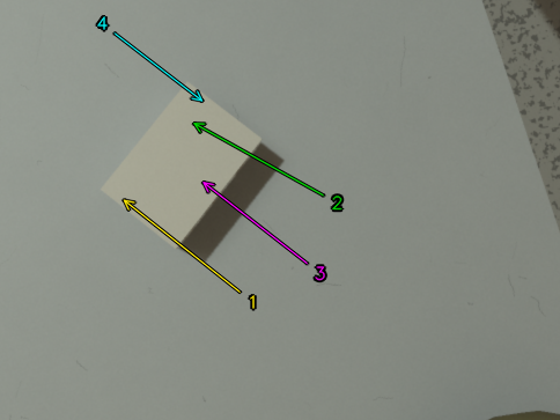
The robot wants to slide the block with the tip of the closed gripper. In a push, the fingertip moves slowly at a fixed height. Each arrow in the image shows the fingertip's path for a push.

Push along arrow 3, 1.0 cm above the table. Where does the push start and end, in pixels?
From [307, 263] to [203, 182]

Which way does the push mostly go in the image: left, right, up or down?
left

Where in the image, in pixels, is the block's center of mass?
[182, 167]

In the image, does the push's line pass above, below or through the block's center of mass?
Through it

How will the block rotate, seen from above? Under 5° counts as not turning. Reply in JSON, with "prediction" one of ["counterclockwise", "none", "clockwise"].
{"prediction": "none"}
